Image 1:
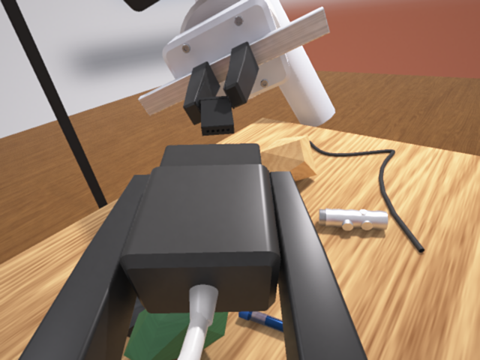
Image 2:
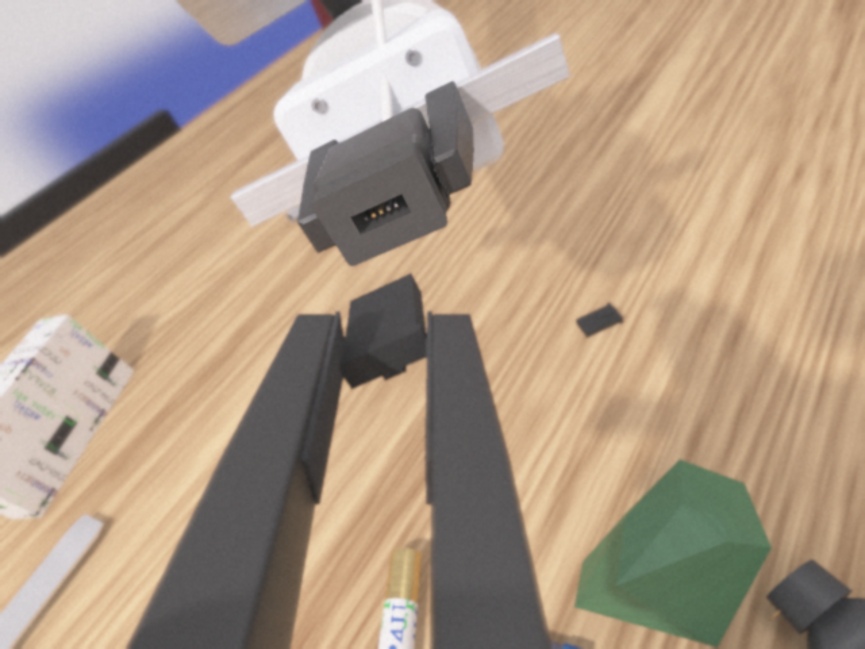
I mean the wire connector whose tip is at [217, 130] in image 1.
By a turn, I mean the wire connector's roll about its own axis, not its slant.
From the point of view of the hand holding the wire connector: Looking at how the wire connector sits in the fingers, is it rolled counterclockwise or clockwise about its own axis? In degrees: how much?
Counterclockwise, 24°

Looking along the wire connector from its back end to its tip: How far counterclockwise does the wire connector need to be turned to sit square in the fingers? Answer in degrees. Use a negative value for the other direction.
-24

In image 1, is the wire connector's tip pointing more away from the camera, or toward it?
Toward

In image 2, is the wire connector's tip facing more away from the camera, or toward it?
Away
